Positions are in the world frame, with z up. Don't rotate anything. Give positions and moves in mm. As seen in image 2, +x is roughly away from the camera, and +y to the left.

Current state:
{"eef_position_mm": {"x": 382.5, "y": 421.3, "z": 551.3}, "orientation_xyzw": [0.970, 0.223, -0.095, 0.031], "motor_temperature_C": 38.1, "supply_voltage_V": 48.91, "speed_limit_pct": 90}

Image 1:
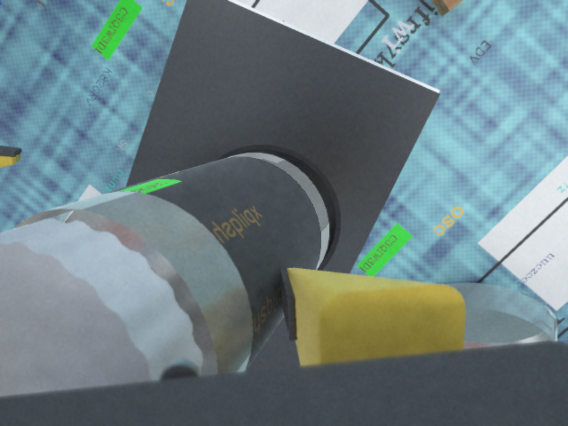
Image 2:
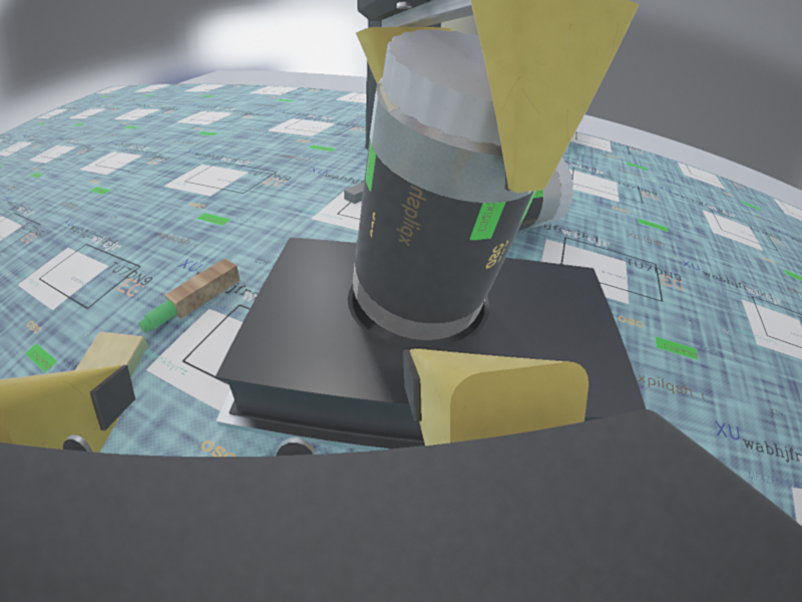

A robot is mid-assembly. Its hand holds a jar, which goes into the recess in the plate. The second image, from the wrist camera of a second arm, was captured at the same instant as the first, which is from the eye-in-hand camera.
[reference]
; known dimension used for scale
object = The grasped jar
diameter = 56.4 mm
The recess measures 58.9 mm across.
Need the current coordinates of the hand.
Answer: {"x": 382.5, "y": 421.3, "z": 551.3}

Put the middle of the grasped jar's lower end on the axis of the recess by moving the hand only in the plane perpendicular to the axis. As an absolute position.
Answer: {"x": 383.2, "y": 420.4, "z": 551.3}

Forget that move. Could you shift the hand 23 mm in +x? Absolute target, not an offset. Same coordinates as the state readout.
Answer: {"x": 405.5, "y": 421.3, "z": 551.3}
